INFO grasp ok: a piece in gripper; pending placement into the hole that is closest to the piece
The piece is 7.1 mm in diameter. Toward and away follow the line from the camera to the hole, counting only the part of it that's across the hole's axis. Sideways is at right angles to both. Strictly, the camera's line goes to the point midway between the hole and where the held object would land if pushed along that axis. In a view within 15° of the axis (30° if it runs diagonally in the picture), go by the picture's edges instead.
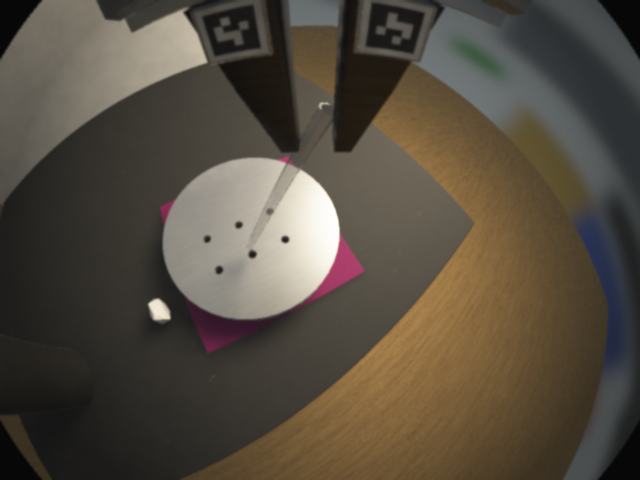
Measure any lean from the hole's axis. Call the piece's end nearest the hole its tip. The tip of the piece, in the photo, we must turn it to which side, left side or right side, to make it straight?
right

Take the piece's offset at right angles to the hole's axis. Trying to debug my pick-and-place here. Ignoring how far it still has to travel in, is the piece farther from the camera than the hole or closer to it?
Farther

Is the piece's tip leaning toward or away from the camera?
It's leaning away from the camera.
